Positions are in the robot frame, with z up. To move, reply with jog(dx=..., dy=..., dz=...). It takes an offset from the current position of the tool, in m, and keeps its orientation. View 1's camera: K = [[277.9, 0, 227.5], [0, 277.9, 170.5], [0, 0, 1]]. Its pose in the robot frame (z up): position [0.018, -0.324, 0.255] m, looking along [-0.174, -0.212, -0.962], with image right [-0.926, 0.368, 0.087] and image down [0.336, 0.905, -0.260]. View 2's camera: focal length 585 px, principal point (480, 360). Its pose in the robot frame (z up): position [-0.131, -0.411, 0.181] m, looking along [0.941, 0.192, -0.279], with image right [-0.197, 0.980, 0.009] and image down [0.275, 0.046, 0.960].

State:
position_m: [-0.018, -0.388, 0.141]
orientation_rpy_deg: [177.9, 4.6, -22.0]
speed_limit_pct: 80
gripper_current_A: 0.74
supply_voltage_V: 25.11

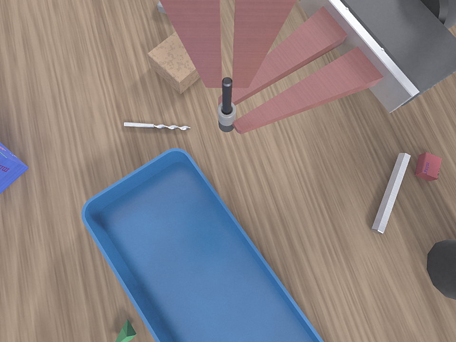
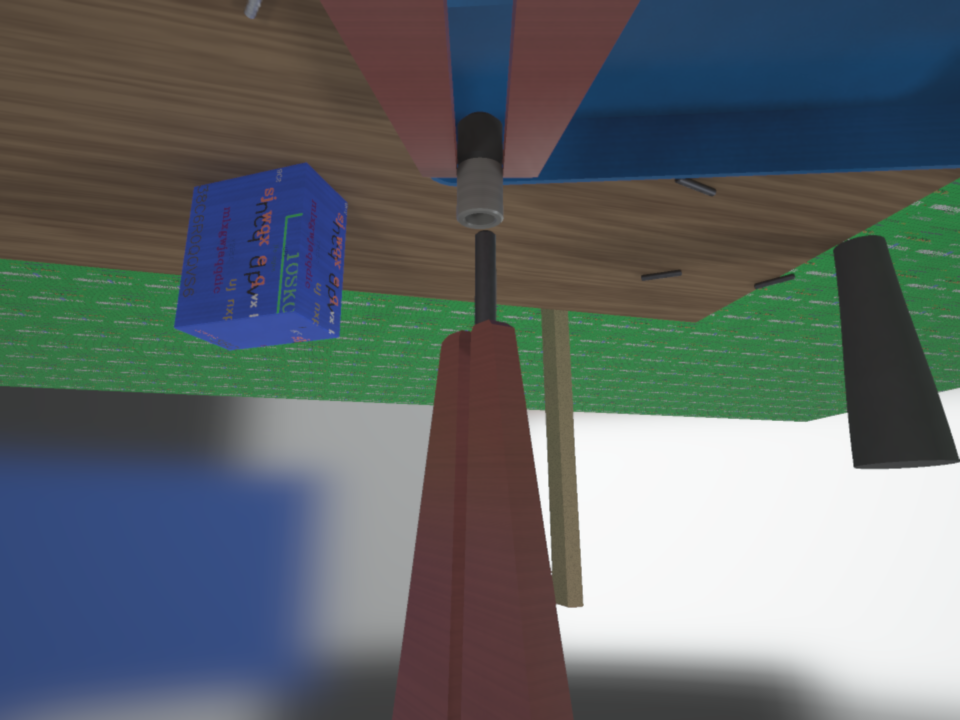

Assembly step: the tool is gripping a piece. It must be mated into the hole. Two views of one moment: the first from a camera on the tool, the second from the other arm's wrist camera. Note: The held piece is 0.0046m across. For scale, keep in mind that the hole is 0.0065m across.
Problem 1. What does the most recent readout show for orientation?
[177.9, 4.6, -22.0]
